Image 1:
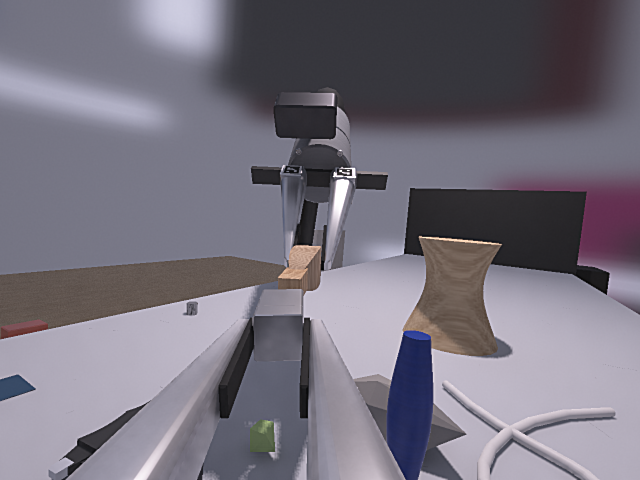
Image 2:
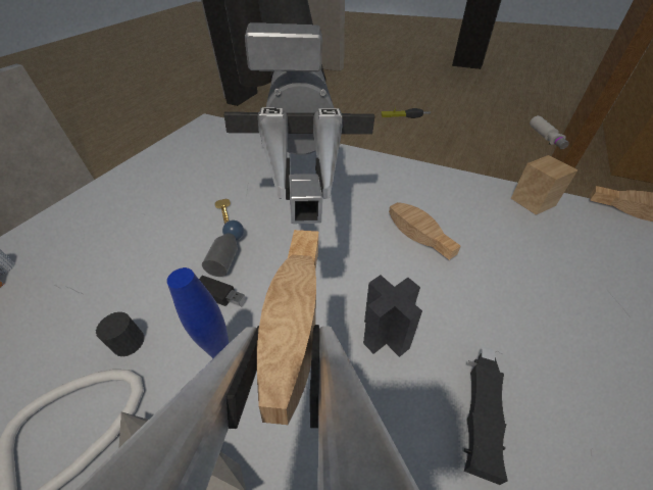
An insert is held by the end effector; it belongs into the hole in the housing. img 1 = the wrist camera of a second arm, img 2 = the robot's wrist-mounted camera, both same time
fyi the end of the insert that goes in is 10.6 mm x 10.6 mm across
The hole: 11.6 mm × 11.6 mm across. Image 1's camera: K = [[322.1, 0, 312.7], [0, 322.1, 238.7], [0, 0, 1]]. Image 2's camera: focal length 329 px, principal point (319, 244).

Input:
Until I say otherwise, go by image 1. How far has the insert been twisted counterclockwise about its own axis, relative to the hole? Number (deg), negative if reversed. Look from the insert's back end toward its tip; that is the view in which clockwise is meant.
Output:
1
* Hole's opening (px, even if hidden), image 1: (283, 308)
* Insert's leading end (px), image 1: (289, 289)
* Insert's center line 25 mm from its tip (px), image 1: (299, 275)
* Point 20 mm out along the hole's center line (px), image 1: (285, 291)
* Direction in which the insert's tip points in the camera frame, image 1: [-0.15, 0.15, -0.98]
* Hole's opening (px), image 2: (306, 211)
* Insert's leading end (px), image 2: (306, 239)
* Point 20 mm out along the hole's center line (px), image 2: (309, 235)
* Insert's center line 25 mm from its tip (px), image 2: (298, 281)
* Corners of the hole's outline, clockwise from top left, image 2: (294, 201), (318, 200), (317, 220), (294, 221)
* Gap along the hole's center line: 22.6 mm
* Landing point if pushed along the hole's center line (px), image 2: (303, 211)
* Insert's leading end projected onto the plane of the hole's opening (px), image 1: (286, 308)
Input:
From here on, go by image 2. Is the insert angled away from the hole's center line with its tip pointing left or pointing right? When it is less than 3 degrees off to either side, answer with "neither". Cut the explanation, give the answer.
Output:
Right
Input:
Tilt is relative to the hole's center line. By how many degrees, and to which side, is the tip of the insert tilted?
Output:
11° to the right
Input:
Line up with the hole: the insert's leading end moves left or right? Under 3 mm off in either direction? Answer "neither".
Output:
neither
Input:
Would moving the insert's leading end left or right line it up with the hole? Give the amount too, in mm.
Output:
1.4 mm right
